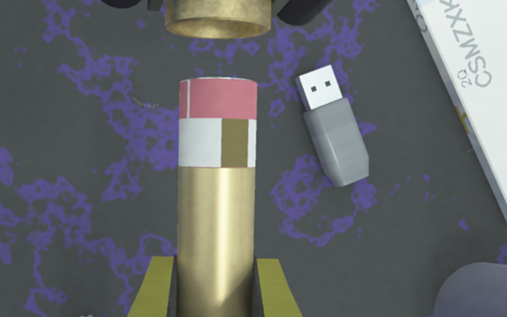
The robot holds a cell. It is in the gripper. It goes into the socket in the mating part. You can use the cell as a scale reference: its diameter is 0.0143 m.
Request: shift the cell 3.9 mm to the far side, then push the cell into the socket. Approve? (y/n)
Yes. It's already straight, so go ahead.
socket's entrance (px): [217, 30]
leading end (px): [218, 81]
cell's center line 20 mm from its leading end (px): [216, 189]
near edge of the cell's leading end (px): [218, 77]
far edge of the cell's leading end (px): [218, 85]
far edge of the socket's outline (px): [217, 37]
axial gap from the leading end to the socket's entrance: 10.1 mm
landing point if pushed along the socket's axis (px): [219, 26]
